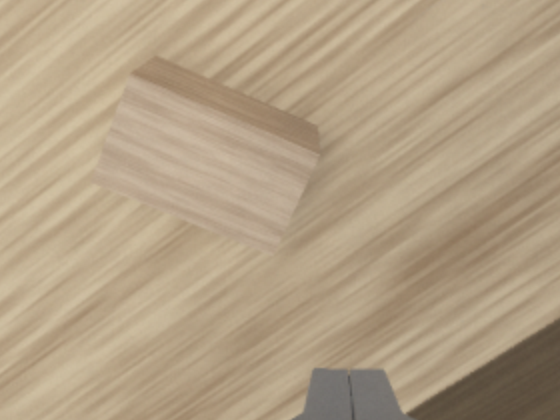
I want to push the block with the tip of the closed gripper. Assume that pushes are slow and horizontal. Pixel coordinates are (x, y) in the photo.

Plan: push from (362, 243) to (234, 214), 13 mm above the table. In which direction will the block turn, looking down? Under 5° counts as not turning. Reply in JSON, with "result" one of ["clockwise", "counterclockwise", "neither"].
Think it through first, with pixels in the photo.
In the photo, it goes mostly left.
The center of mass is at (212, 152). Projected to the push's height, it's at (215, 145).
The push's line passes below the center of mass.
Pushing left, below the center of mass, turns it clockwise.
Answer: {"result": "clockwise"}
